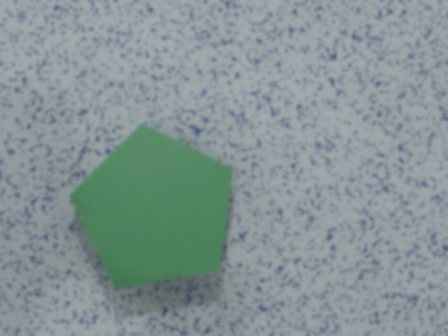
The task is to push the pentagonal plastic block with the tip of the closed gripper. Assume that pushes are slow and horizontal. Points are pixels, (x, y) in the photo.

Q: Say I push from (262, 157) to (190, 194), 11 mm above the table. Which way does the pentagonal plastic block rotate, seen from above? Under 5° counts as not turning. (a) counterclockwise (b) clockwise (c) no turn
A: c
